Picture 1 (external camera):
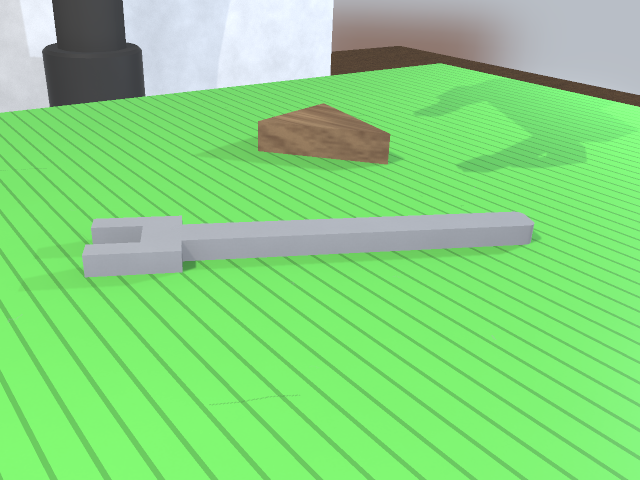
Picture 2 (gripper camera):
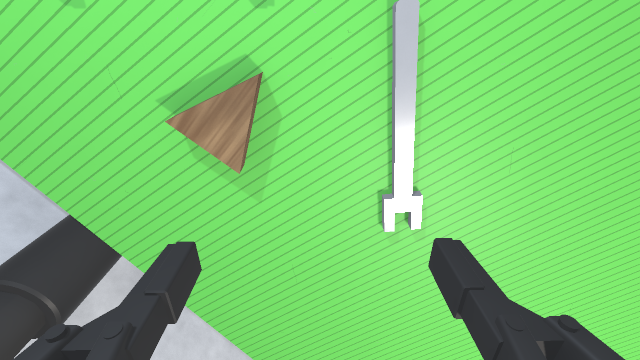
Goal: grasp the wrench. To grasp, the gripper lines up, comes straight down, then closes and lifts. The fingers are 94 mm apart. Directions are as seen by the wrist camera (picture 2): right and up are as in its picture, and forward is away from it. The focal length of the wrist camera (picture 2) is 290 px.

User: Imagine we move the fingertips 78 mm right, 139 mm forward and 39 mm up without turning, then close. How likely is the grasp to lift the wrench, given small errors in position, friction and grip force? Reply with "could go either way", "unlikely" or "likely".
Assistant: likely
